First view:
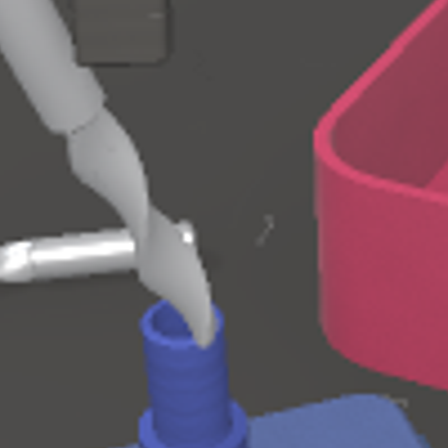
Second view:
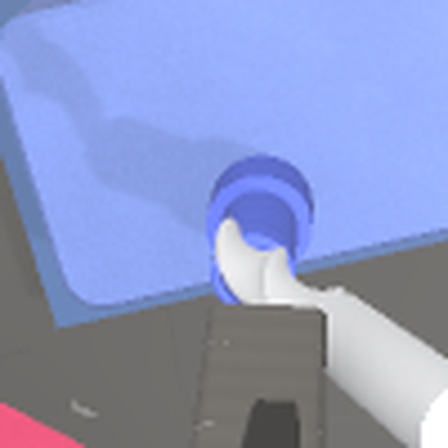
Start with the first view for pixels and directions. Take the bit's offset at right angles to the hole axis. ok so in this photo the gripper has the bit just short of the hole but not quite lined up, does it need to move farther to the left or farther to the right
farther to the left

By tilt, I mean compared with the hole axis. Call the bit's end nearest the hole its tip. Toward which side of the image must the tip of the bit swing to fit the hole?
Left

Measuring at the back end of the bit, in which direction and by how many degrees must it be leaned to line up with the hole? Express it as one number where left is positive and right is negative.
-20°

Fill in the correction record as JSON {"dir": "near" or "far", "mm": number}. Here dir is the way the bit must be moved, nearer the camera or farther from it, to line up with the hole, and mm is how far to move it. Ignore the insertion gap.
{"dir": "far", "mm": 4.6}

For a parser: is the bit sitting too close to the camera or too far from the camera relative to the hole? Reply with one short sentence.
It is too close to the camera.

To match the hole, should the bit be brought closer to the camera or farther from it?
Farther

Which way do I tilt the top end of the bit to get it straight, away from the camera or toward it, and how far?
Away from the camera, 8 degrees

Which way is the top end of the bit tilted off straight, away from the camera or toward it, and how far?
Toward the camera, 8 degrees
